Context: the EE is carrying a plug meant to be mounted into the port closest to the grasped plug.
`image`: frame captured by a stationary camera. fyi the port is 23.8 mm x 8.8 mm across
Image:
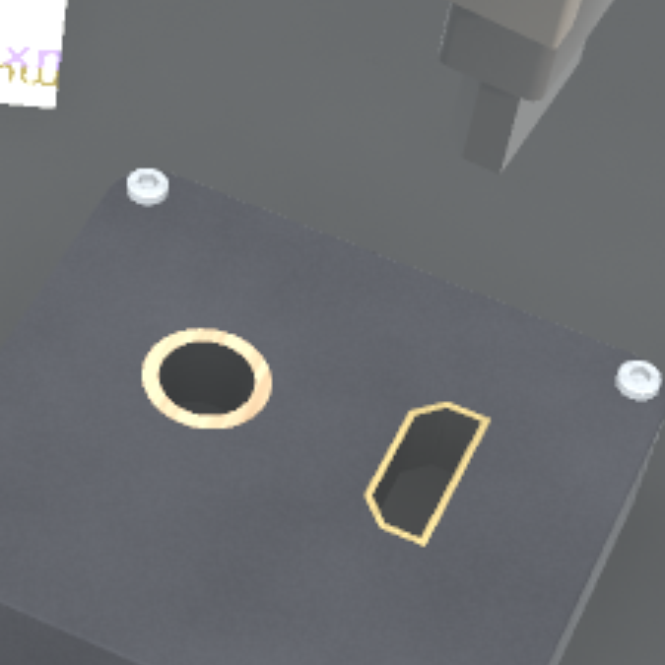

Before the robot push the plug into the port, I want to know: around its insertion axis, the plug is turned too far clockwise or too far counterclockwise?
Too far clockwise

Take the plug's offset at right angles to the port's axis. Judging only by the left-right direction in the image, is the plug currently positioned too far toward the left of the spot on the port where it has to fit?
Yes
